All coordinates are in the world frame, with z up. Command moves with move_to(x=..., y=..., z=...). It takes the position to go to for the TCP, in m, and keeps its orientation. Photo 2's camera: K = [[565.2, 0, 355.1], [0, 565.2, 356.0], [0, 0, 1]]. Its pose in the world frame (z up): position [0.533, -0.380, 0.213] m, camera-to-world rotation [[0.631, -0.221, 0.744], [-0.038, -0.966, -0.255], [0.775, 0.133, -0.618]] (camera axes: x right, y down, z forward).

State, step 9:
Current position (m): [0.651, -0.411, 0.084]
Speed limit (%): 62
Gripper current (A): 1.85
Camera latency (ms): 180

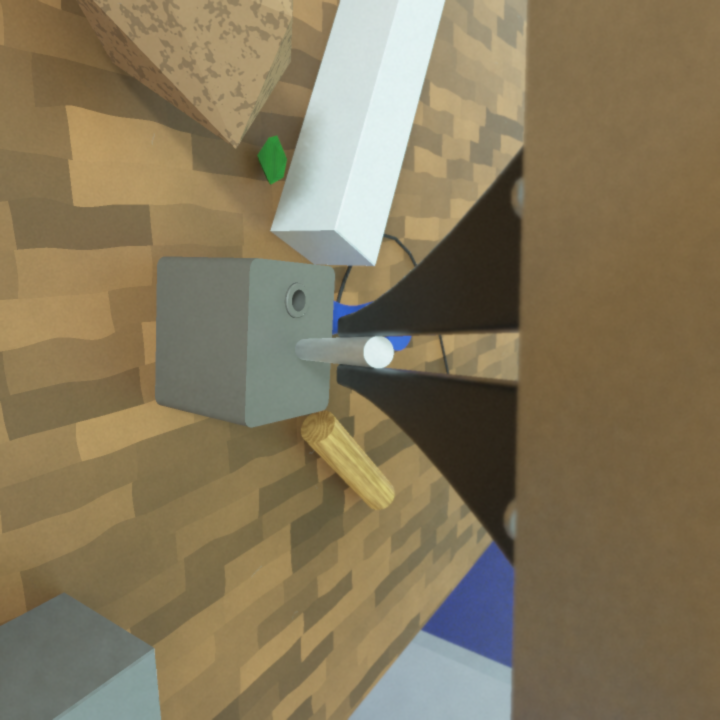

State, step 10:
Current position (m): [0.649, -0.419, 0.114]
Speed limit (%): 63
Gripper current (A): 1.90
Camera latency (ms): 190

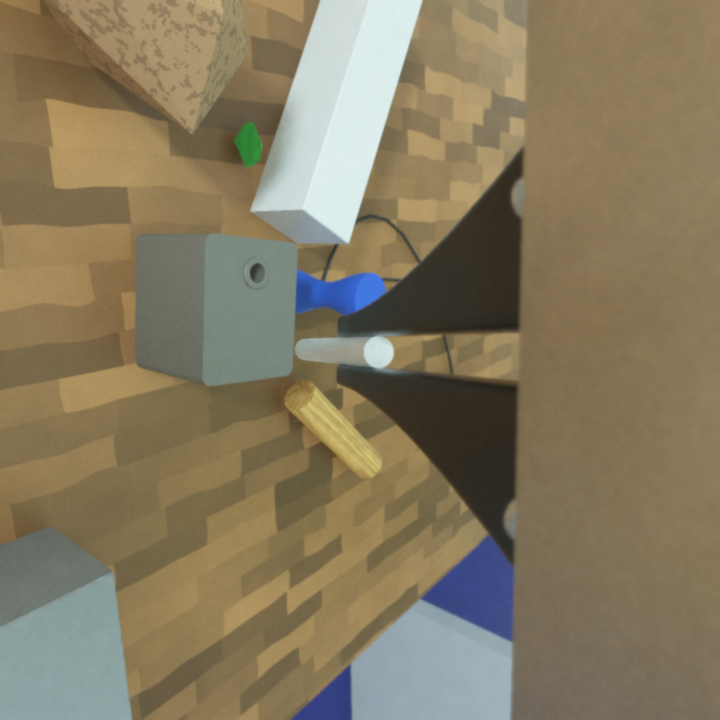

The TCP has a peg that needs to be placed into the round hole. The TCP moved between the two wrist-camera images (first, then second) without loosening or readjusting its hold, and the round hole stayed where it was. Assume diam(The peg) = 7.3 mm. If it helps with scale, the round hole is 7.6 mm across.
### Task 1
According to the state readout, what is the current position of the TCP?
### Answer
[0.649, -0.419, 0.114]
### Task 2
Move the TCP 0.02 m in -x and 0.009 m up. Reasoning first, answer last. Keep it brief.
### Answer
Now at [0.649, -0.419, 0.114]
Move by [-0.020, 0.000, 0.009]
x: 0.649 - 0.020 = 0.629
y: -0.419 + 0.000 = -0.419
z: 0.114 + 0.009 = 0.123
Answer: move_to(x=0.629, y=-0.419, z=0.123)
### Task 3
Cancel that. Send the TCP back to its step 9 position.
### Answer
move_to(x=0.651, y=-0.411, z=0.084)
